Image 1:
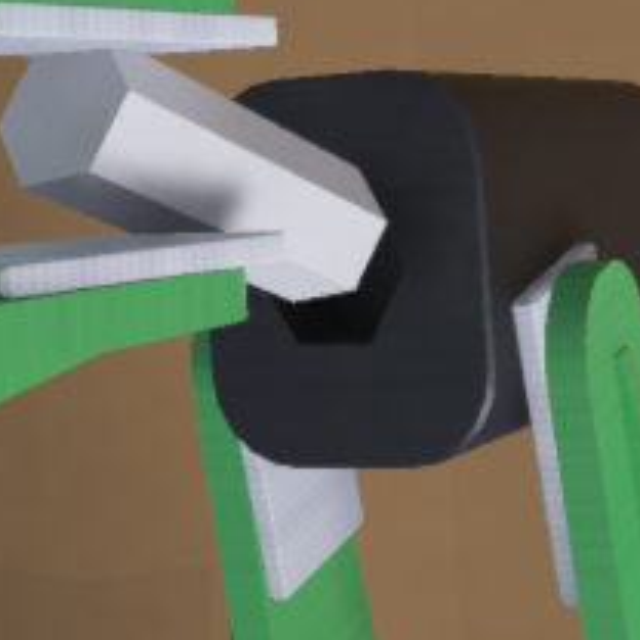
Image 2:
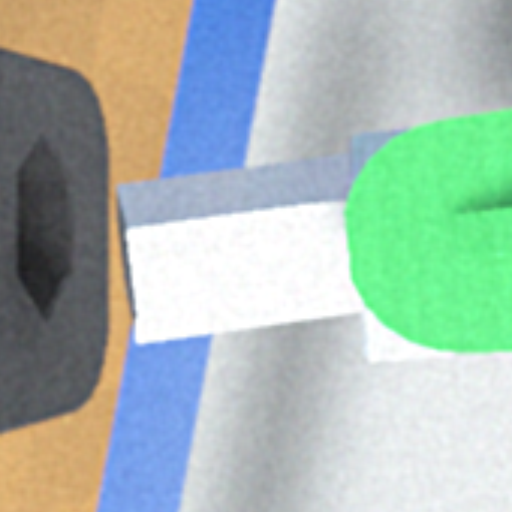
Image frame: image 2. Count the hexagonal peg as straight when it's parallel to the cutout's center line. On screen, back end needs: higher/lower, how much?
Lower, 8°
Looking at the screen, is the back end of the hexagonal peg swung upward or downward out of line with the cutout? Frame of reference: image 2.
upward
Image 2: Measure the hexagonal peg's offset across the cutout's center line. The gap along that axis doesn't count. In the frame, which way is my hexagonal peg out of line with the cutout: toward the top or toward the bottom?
bottom
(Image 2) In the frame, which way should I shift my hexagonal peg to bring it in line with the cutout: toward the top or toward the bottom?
top
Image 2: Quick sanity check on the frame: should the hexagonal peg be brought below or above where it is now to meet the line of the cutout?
Above
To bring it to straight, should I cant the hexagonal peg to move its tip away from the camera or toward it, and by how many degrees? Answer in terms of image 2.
Tip away from the camera, 20°
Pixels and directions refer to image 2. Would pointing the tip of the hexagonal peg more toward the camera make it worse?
Yes
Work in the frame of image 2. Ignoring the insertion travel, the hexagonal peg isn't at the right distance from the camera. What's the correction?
Bring it closer to the camera.
